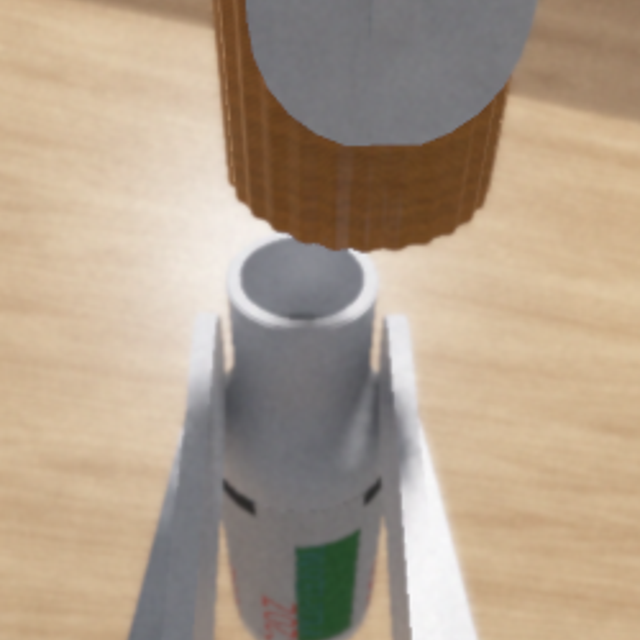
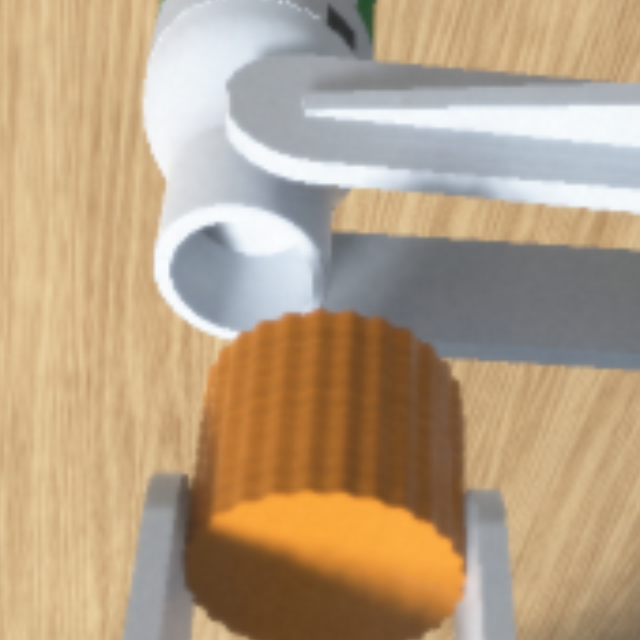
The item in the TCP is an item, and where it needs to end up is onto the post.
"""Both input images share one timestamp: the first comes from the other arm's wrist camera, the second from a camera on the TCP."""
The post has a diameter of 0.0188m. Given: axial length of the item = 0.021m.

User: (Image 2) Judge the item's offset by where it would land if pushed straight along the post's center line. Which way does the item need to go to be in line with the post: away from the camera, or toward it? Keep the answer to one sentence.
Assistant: It needs to go away from the camera.
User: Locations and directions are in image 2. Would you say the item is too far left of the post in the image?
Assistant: No
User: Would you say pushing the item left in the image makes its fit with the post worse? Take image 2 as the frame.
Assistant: No
